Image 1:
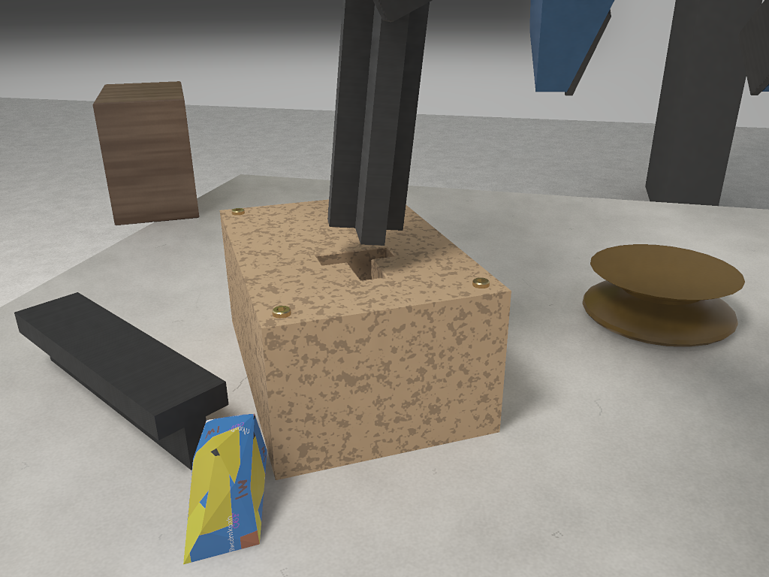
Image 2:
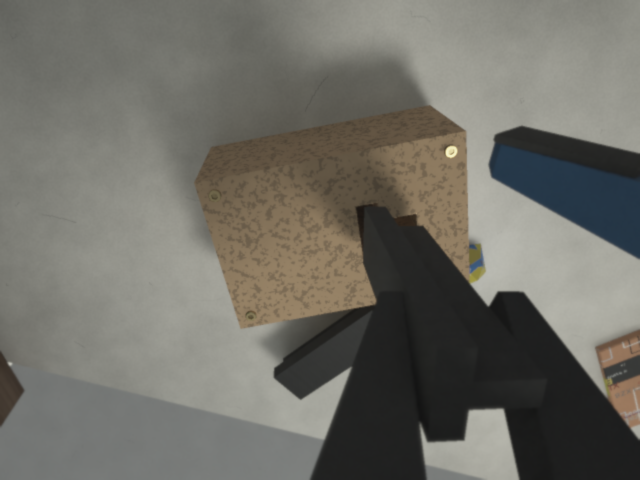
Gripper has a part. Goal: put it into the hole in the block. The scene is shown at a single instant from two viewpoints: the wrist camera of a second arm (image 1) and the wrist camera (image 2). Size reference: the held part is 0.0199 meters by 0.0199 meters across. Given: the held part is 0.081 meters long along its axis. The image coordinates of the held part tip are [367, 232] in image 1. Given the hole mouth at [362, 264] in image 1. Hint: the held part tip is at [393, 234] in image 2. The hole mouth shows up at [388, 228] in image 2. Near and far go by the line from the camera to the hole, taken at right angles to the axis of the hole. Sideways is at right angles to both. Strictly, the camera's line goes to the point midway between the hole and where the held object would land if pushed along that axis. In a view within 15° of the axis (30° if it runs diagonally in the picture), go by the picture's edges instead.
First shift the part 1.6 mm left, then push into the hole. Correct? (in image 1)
Not yet. Swing the part's tail end 6° left, pivoting on its tip. Turn it 10° counterclockwise, as seen from its tail end. Then make that move, and push it straight in.
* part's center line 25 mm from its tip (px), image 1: [377, 136]
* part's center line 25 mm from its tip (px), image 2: [411, 265]
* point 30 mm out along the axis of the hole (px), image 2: [408, 271]
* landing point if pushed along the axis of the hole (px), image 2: [387, 223]
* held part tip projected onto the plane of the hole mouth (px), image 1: [368, 263]
